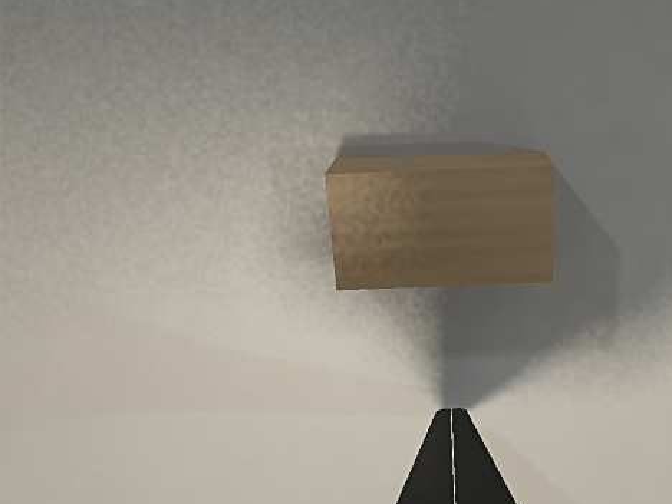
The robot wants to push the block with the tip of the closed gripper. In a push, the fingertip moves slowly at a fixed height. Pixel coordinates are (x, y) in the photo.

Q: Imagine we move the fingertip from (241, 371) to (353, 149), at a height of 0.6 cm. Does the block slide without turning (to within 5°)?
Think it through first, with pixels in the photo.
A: In the photo, it goes mostly up.
The center of mass is at (442, 219).
The push's line passes left of the center of mass.
Pushing up, left of the center of mass, turns it clockwise.
Answer: No
